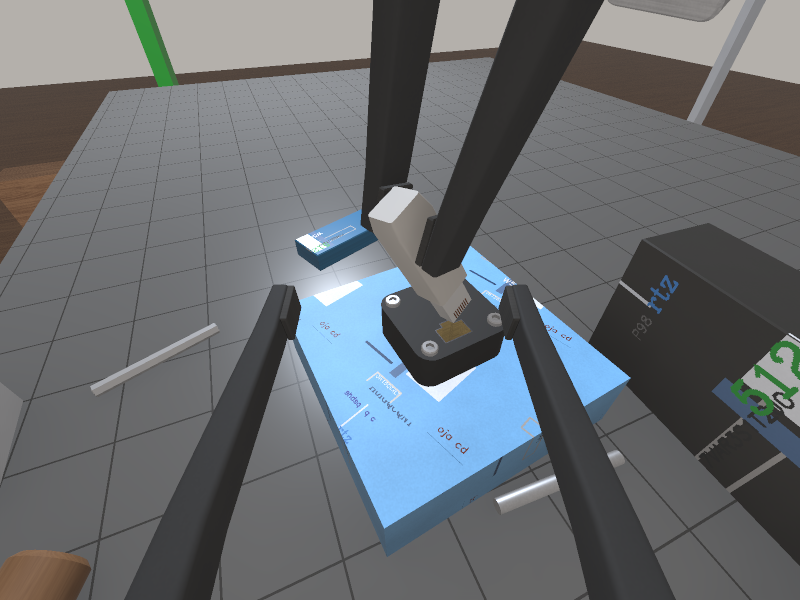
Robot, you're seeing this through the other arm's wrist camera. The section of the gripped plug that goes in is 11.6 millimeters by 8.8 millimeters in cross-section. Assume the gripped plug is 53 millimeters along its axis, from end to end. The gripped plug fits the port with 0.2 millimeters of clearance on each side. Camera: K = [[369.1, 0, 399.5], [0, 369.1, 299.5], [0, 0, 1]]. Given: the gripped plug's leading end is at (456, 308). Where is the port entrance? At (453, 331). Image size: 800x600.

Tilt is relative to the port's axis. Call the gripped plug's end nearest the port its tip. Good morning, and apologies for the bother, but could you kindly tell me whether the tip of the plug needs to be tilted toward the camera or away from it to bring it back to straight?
Toward
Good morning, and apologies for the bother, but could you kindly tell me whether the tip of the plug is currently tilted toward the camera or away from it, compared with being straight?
Away
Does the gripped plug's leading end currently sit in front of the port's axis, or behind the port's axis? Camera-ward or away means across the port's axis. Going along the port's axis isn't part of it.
behind
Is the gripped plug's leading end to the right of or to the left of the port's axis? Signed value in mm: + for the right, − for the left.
-0.3
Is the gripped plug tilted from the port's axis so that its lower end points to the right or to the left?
right
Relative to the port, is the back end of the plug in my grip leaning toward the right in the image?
No
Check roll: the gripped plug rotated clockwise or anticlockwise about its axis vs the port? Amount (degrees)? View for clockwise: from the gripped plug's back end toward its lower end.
16° anticlockwise
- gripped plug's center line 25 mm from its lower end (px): (431, 267)
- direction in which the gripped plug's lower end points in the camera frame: [0.43, 0.56, 0.71]
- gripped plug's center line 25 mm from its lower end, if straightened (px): (463, 254)
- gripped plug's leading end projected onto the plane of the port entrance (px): (453, 325)
